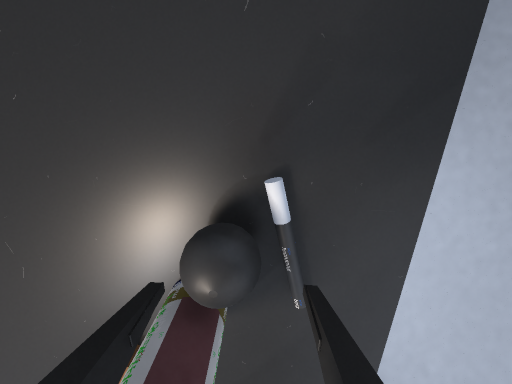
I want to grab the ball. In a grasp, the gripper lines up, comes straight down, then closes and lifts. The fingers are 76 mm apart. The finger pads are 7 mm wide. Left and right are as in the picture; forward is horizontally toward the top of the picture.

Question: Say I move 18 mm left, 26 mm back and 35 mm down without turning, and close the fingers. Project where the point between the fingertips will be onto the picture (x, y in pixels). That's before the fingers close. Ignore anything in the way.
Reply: (216, 279)

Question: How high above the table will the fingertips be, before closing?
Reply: 55 mm

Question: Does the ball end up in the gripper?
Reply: No
